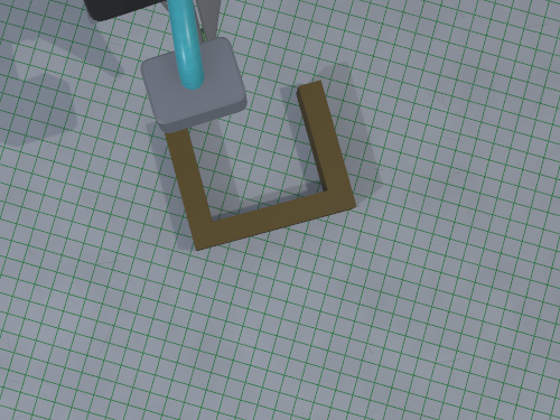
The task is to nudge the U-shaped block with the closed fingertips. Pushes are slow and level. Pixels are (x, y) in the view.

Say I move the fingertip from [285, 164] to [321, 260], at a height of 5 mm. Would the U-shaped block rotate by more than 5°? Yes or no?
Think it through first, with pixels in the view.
In the view, it goes mostly down.
The center of mass is at [262, 182].
The push's line passes right of the center of mass.
Pushing down, right of the center of mass, turns it clockwise.
Answer: Yes
